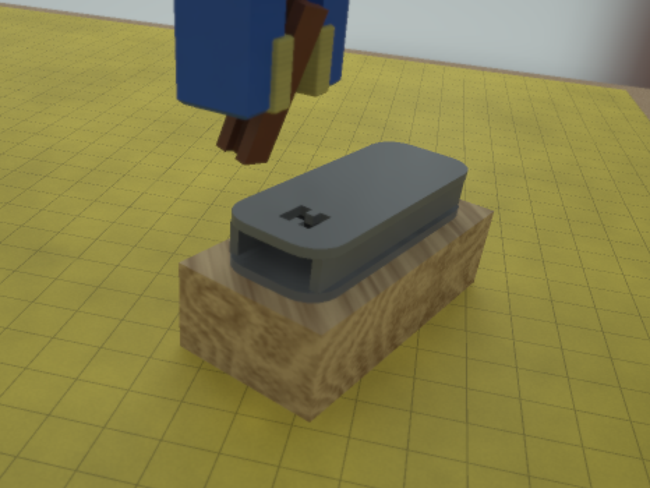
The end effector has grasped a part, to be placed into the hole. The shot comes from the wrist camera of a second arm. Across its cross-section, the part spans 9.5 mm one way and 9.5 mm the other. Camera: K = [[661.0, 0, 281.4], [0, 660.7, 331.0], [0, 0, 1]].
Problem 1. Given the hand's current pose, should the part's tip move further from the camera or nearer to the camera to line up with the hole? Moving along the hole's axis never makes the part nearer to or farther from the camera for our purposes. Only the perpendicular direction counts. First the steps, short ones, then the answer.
Leading end at (241, 154), hole at (305, 216)
Gap along the axis ≈ 17.5 mm
Pushed straight in, it lands at (238, 219)
Its miss has a component of 8.2 px nearer to the camera
Scale that way ≈ 1.67 px/mm
Offset = 8.2 / 1.67 = 4.9 mm
Final answer: further
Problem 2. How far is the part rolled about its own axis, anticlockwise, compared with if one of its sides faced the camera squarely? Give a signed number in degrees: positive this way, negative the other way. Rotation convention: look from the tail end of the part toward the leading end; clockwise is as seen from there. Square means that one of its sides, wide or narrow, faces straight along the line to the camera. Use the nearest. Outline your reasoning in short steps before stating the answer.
Across its leading end, its midline runs from (227, 144) to (256, 164)
Square to the camera, that would run from (223, 146) to (259, 161)
So it's rolled about 33° clockwise
Final answer: -33
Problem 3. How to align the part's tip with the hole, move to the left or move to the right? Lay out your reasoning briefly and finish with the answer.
Leading end at (241, 154), hole at (305, 216)
Gap along the axis ≈ 17.5 mm
Pushed straight in, it lands at (238, 219)
Its miss has a component of 65.7 px to the left
Scale that way ≈ 3.82 px/mm
Offset = 65.7 / 3.82 = 17.2 mm
Final answer: right
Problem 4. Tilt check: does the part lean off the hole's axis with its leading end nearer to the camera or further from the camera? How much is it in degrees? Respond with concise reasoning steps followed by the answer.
If it were straight, the part would be seen about 70° from end-on
It's seen about 70° from end-on
Its tail end leans 70 - 70 = 0°
Final answer: 0 deg
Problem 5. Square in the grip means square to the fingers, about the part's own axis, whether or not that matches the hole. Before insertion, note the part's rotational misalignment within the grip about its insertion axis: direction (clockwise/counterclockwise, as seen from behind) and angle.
Clockwise, 7°
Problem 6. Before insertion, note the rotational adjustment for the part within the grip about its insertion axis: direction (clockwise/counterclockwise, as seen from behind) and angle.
Counterclockwise, 7°
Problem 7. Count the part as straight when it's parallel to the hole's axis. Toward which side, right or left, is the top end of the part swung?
right
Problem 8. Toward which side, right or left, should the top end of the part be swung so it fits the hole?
left
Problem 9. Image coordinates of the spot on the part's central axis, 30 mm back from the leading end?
(288, 30)
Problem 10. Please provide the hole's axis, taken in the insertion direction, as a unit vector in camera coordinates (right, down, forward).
[-0.08, 0.81, 0.58]
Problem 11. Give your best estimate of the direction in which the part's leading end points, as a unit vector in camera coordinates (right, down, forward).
[-0.37, 0.76, 0.53]
